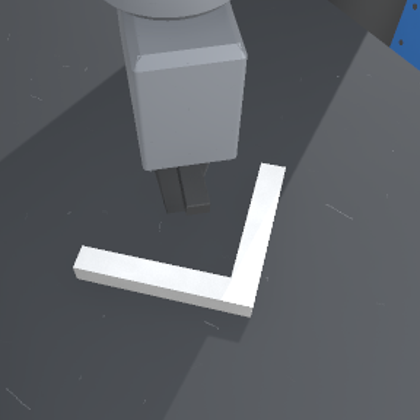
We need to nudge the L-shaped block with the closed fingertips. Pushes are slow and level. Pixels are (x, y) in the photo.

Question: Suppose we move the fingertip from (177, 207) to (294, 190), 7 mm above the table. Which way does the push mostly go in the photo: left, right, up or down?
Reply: right

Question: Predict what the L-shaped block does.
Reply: It slides, and turns clockwise by about 20° (seen from above).
